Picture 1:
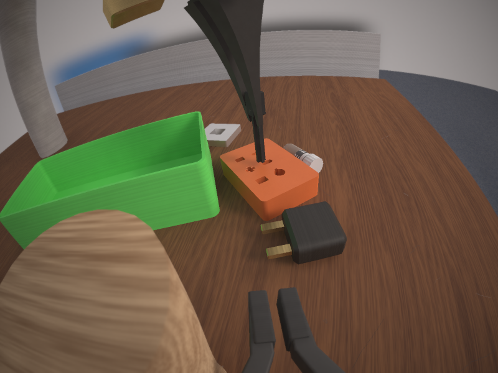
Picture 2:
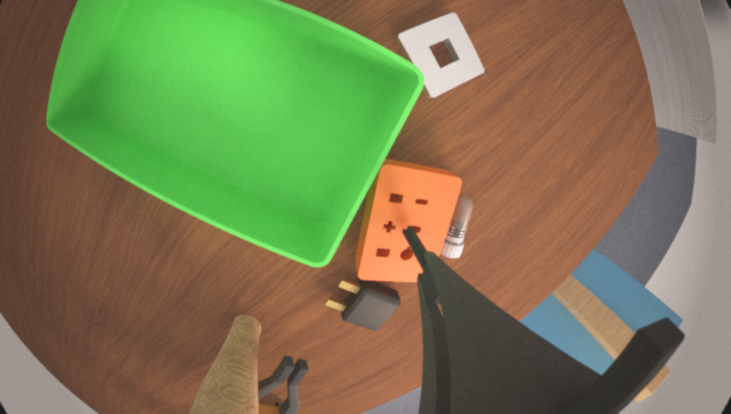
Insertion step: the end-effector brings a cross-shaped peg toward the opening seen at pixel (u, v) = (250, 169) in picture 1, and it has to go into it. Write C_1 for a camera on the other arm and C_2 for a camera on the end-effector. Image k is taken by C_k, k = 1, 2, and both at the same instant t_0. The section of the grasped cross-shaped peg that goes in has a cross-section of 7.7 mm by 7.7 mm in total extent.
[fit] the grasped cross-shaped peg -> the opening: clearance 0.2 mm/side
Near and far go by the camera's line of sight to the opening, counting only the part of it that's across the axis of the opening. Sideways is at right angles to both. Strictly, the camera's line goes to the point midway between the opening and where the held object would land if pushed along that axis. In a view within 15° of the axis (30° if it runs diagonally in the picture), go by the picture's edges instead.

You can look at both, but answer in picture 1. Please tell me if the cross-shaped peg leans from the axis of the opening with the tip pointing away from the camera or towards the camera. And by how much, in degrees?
0.9° away
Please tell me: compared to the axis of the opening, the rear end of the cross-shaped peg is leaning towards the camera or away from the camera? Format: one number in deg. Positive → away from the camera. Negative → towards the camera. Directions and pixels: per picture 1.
-0.9
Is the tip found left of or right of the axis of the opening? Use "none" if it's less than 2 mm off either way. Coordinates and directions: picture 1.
Right
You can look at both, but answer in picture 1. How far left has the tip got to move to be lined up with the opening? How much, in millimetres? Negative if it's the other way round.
10.4
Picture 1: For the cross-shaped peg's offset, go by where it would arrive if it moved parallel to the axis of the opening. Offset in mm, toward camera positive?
-5.4 mm
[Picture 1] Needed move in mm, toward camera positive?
5.4 mm
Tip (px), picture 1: (261, 160)
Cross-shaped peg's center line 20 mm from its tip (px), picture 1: (259, 140)
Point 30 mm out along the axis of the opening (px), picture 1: (245, 138)
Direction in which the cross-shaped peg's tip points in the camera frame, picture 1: [0.11, 0.77, 0.63]
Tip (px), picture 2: (408, 230)
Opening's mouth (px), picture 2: (389, 226)
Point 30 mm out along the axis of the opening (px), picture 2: (401, 250)
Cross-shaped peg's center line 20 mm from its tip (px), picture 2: (417, 246)
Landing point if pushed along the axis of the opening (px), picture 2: (406, 228)
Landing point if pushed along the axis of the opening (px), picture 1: (261, 164)
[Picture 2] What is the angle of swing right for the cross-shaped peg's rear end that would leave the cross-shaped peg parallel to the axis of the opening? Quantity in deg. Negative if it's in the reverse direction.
0.6
